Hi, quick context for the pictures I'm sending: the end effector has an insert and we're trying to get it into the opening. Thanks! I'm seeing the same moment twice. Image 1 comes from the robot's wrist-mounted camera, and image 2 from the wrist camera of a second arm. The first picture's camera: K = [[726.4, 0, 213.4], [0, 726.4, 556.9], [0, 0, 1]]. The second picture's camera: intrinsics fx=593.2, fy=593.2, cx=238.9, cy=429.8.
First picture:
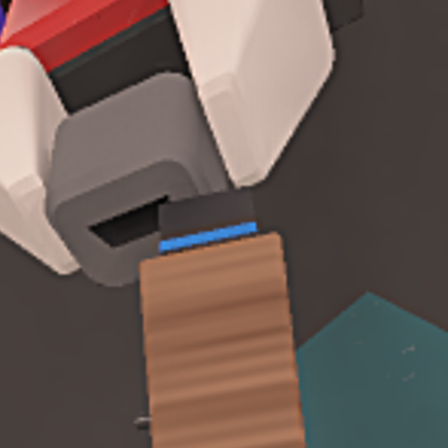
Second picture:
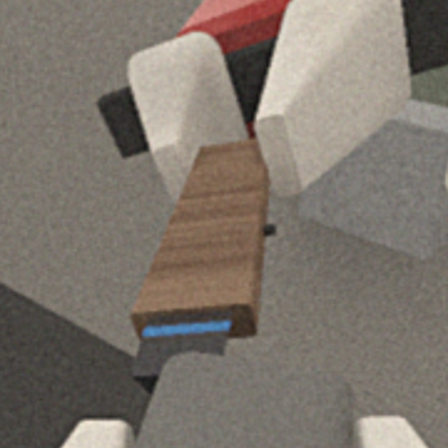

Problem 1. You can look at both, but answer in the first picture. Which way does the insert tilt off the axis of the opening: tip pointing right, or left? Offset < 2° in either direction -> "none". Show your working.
Tip at (206, 207)
30 mm back along its center line: (221, 362)
If it were straight, that would be at (207, 366)
The difference has a component of 13.7 px right
At about 8.1 px/mm, that's 13.7 / 8.1 = 1.7 mm
Its back end leans asin(1.7 / 30) = 3° that way, so its tip points left
Final answer: left
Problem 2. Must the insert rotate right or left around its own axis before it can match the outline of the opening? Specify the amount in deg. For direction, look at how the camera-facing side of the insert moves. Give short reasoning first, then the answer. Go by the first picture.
Across its tip, its midline runs from (166, 216) to (247, 199)
Matched to the opening, that would run from (169, 224) to (245, 191)
So it's rolled about 12° right
Final answer: 12° left
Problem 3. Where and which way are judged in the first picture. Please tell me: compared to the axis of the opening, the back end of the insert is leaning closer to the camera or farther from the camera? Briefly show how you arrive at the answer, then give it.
If it were straight, the insert would be seen about 36° from end-on
It's seen about 35° from end-on
Its back end leans 36 - 35 = 1° closer to the camera, so its tip points farther from the camera
Final answer: closer
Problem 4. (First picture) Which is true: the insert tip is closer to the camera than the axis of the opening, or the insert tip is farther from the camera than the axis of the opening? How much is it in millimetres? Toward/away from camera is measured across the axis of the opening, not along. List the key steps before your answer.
The first picture: tip at (206, 207), opening at (134, 224)
The second picture: tip at (178, 384), opening at (258, 401)
Let g be the gap along the axis, d the offset away from the first picture's camera, and s the offset to the right in the first picture
s ≈ 10.4 mm
In the first picture it looks -3.4 mm out along the axis: 0.61 g + 0.79 d - 0.06 s = -3.4
In the second picture it looks 0.0 mm out along the axis: 0.74 g - 0.56 d - 0.37 s = 0.0
Solving: g = 1.6 mm, d = -4.8 mm
Final answer: 4.8 mm closer
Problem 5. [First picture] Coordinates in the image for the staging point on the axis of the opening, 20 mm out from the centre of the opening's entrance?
(128, 322)
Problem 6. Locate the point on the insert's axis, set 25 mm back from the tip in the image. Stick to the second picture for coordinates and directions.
(205, 276)
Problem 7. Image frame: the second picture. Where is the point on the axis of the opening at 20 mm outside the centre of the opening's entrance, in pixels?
(277, 308)
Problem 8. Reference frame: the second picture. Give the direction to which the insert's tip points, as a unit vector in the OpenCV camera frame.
[-0.11, 0.76, -0.64]
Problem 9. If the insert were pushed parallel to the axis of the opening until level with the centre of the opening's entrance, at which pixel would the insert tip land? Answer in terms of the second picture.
(175, 392)
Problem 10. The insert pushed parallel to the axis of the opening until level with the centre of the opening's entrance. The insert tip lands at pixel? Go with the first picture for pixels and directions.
(206, 200)
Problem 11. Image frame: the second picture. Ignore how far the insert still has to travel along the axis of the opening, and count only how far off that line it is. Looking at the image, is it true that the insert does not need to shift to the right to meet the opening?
No
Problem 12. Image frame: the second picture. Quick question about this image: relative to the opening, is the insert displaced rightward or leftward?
It's displaced leftward.
